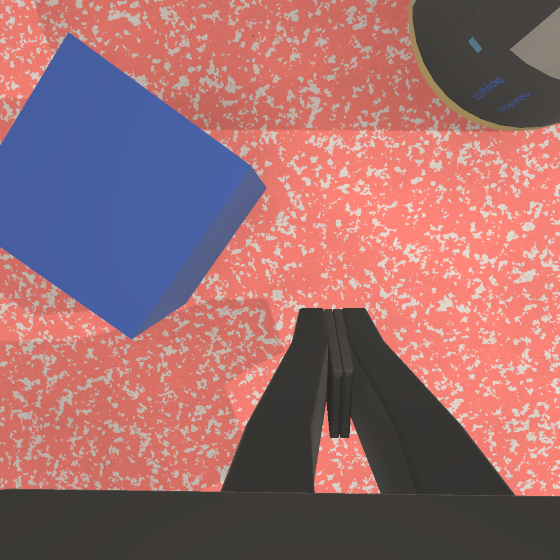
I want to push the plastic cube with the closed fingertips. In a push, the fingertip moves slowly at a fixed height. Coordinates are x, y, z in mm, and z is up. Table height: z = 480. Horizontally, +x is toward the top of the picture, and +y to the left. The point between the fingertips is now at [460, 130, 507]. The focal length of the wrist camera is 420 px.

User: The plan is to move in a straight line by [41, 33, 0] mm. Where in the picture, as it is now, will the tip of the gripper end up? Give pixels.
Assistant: [213, 193]

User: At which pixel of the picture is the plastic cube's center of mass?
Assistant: [140, 199]

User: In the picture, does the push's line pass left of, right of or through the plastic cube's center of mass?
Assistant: Right of it

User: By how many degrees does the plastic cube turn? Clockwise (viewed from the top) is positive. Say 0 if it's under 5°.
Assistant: -20
